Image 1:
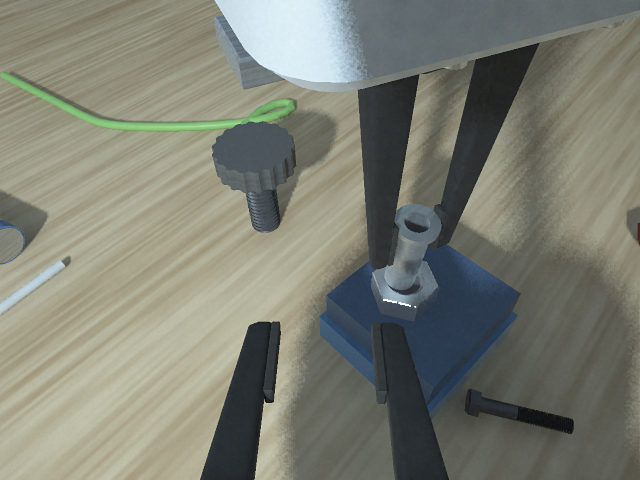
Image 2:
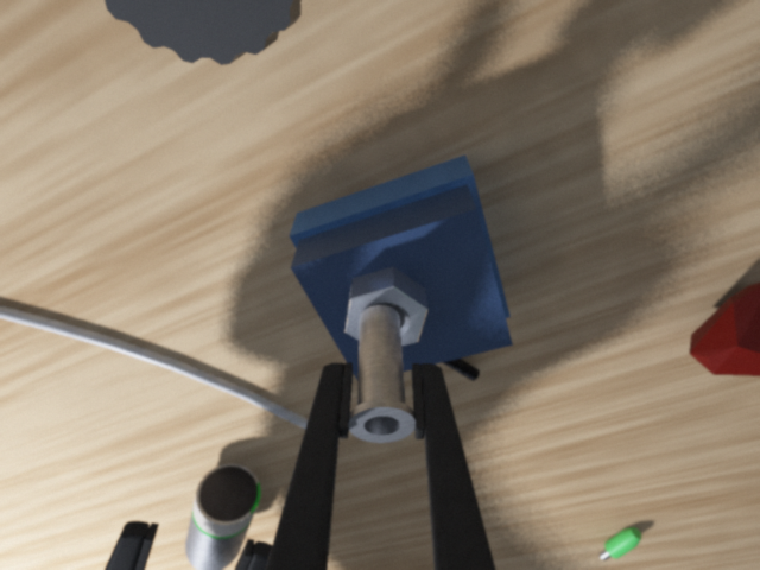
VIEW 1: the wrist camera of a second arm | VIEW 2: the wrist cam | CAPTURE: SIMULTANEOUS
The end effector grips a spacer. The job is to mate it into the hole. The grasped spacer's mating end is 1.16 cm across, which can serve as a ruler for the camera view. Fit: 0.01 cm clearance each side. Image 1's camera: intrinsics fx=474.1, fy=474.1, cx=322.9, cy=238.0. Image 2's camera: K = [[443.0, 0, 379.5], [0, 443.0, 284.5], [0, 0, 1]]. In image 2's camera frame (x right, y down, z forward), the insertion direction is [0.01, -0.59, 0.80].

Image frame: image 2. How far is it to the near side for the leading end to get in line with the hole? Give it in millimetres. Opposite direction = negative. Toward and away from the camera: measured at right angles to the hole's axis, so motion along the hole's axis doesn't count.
-1.6

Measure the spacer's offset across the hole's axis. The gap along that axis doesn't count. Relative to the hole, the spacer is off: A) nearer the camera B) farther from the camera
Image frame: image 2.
A

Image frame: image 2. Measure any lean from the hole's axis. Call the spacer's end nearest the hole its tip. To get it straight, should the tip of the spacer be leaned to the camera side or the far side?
Lean it 5.9° to the far side.

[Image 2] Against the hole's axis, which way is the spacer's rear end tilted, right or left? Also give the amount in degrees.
1.6° right

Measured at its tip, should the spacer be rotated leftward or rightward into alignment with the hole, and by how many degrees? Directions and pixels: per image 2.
Rightward, 1.6°

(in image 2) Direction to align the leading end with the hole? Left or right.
right

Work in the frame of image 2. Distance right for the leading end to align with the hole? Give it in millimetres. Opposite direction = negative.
1.7
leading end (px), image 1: (399, 276)
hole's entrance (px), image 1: (405, 279)
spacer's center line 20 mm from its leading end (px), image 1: (409, 246)
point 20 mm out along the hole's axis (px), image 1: (411, 245)
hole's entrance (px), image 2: (385, 321)
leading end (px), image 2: (379, 319)
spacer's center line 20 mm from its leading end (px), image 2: (381, 377)
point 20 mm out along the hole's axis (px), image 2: (385, 374)
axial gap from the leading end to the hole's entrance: 0.8 mm
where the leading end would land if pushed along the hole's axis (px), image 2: (379, 317)
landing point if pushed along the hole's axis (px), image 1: (399, 277)

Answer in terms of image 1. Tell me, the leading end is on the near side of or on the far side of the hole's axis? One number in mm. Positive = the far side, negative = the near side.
0.3
